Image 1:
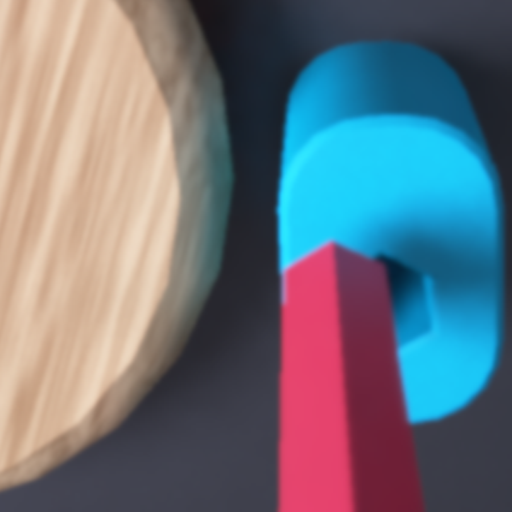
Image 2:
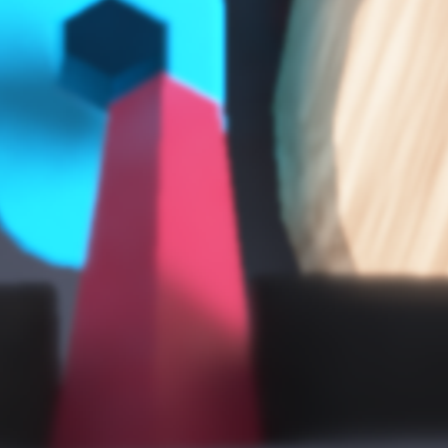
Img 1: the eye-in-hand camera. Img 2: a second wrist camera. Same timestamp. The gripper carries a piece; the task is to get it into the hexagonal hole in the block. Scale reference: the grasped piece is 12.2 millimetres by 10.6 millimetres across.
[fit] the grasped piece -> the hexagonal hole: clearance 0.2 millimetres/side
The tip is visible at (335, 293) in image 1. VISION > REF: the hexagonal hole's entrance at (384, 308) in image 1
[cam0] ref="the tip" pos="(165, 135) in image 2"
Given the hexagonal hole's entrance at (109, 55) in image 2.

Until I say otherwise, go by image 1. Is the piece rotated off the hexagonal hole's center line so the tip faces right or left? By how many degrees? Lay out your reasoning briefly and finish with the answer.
Tip at (335, 293)
30 mm back along its center line: (347, 465)
If it were straight, that would be at (339, 464)
The difference has a component of 8.6 px right
At about 12.23 px/mm, that's 8.6 / 12.23 = 0.7 mm
Its tail end leans asin(0.7 / 30) = 1° that way, so its tip points left
=> 1° left
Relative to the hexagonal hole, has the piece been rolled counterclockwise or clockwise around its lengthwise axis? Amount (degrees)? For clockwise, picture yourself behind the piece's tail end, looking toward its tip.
1° counterclockwise
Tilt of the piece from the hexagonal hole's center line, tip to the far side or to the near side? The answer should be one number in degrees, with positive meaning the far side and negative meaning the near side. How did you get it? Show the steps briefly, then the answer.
Tip at (335, 293)
30 mm back along its center line: (347, 465)
If it were straight, that would be at (339, 464)
The difference has a component of 1.1 px to the far side
At about 11.01 px/mm, that's 1.1 / 11.01 = 0.1 mm
Its tail end leans asin(0.1 / 30) = 0° that way
=> 0
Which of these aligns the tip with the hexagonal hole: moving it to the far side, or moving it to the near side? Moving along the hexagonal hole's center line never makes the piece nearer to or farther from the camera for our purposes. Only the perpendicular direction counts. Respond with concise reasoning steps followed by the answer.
Tip at (335, 293), hexagonal hole at (384, 308)
Gap along the axis ≈ 8.7 mm
Pushed straight in, it lands at (334, 258)
Its miss has a component of 52.2 px to the near side
Scale that way ≈ 8.17 px/mm
Offset = 52.2 / 8.17 = 6.4 mm
=> far side
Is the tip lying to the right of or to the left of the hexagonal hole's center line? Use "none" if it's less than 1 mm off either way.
left
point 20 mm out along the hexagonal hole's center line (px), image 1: (394, 405)
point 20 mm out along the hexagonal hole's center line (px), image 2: (106, 99)
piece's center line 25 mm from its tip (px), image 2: (164, 209)
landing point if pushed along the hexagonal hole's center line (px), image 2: (164, 114)
